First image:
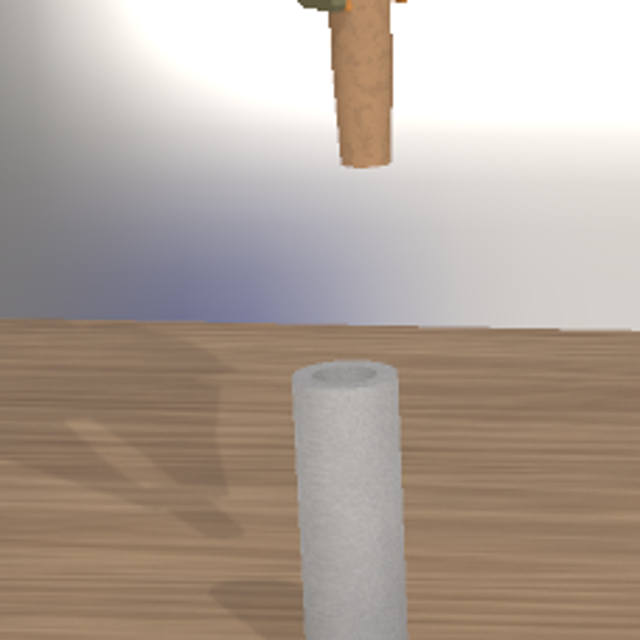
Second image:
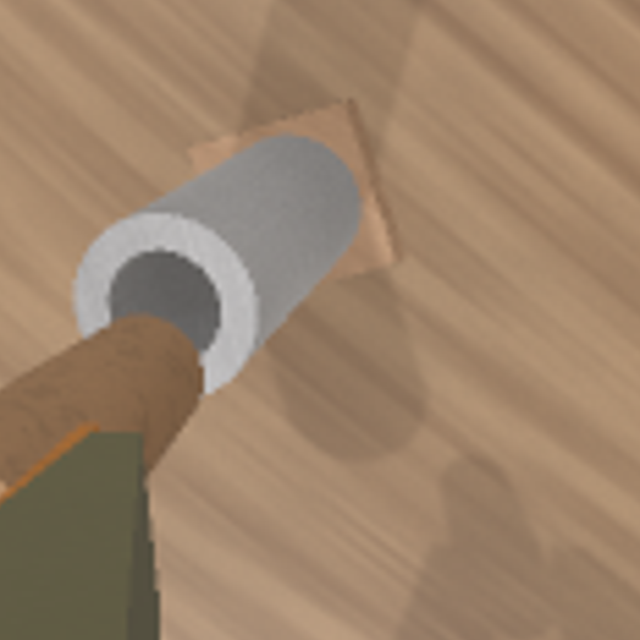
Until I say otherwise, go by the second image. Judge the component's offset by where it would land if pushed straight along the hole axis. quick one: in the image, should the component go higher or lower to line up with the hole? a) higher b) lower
b

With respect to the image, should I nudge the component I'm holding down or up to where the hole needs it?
down

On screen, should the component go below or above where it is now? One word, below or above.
below

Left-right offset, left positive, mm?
-10.6 mm

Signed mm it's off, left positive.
-10.6 mm

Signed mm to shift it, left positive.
10.6 mm
